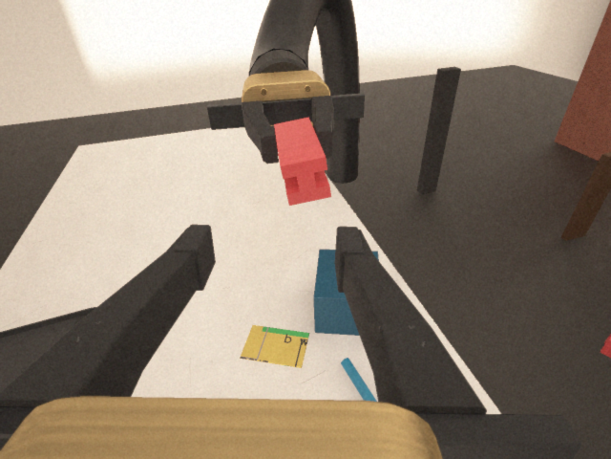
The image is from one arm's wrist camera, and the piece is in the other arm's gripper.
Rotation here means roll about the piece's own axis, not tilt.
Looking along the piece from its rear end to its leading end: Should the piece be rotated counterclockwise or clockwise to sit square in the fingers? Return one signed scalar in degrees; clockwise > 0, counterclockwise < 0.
-7.2
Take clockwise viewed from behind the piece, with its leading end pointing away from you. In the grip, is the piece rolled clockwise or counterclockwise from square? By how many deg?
clockwise, 7.2°
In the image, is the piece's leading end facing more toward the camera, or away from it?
toward
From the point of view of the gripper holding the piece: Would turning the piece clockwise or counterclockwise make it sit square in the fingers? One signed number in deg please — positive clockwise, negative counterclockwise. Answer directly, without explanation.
-7.2
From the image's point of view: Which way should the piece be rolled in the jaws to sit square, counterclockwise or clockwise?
clockwise
